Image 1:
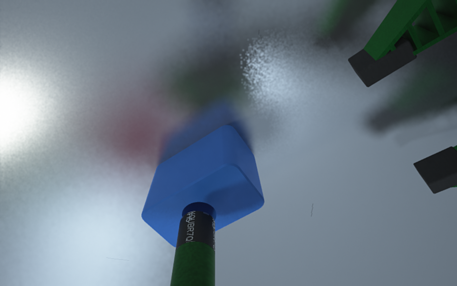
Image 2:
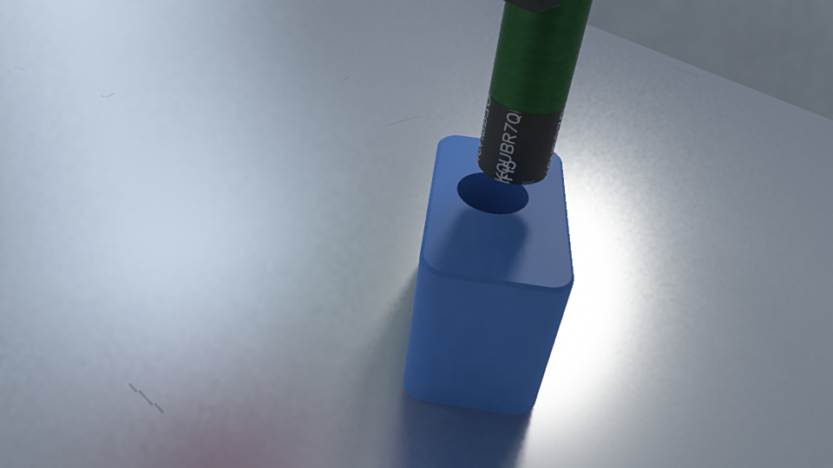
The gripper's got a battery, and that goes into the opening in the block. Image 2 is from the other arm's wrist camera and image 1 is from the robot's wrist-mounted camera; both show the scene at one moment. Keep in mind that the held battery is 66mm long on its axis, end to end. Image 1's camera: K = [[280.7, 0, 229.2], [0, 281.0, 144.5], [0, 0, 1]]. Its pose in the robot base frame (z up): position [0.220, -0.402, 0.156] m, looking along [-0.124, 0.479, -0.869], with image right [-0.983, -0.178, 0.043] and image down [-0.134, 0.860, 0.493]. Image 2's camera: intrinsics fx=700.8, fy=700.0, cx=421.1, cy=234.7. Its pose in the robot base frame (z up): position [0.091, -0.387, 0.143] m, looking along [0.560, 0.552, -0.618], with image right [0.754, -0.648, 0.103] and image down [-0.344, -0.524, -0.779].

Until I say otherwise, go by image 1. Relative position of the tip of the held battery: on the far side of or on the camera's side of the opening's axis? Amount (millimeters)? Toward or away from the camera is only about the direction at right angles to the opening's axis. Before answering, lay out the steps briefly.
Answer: Image 1: tip at (197, 223), opening at (199, 215)
Image 2: tip at (512, 165), opening at (492, 192)
Let g be the gap along the axis, d the offset away from image 1's camera, and s the offset to the right in image 1
s ≈ -0.5 mm
In image 1 it looks 4.4 mm out along the axis: 0.69 g + 0.72 d = 4.4
In image 2 it looks 3.5 mm across the axis (right is positive): -0.83 d - 0.56 s = 3.5
Solving: g = 10.4 mm, d = -3.9 mm
Final answer: 3.9 mm to the camera's side
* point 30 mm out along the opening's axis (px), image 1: (195, 261)
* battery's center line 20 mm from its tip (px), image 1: (195, 256)
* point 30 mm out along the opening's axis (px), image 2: (513, 89)
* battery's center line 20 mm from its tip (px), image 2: (528, 93)
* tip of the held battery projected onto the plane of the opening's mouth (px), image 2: (505, 198)
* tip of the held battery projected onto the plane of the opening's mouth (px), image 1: (198, 209)
